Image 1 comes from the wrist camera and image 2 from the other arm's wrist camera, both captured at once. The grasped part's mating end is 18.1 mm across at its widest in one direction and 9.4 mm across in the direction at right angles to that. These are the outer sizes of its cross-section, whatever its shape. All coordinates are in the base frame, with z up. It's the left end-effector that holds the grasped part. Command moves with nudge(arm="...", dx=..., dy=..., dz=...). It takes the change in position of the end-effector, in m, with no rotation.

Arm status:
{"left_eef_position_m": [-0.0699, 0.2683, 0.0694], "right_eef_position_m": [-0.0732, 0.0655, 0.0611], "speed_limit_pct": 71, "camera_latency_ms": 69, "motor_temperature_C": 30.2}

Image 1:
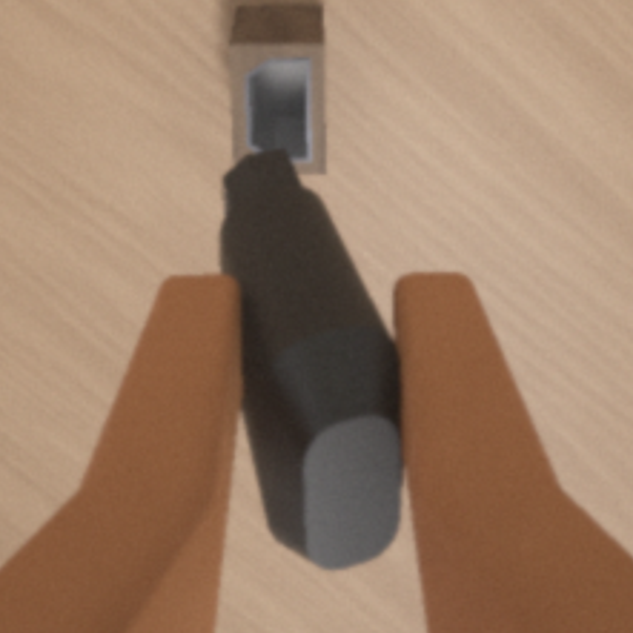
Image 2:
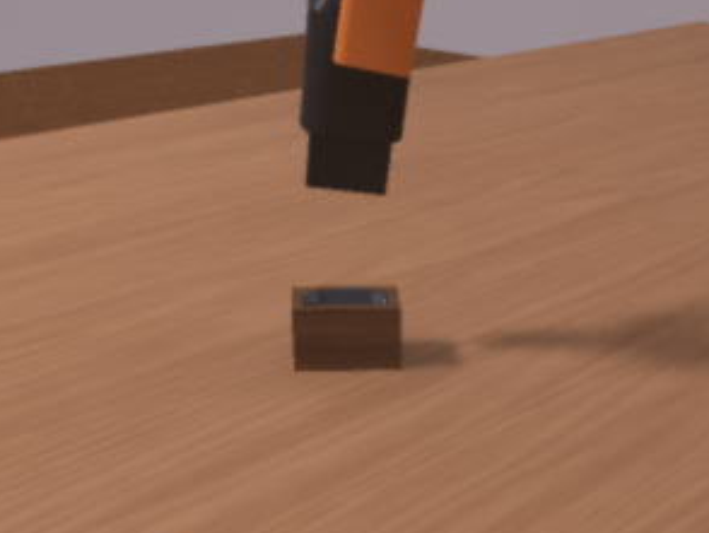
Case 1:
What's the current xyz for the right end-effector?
[-0.0732, 0.0655, 0.0611]
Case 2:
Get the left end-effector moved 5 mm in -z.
nudge(arm="left", dx=0.0000, dy=0.0000, dz=-0.0050)
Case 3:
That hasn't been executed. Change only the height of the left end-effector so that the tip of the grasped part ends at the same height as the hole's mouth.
nudge(arm="left", dx=0.0000, dy=0.0000, dz=-0.0263)
